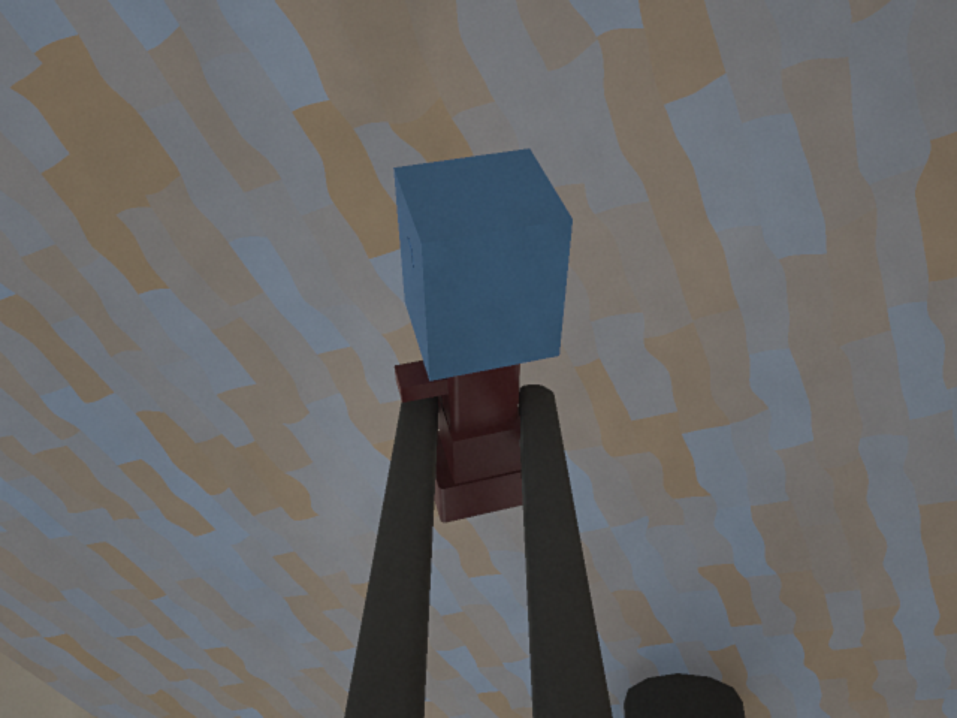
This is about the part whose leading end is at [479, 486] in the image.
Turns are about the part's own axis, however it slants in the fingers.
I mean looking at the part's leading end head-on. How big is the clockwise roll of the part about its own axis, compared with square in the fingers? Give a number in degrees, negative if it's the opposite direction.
15.2

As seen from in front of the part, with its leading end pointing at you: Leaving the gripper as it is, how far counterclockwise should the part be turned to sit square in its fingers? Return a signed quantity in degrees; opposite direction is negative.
15.2
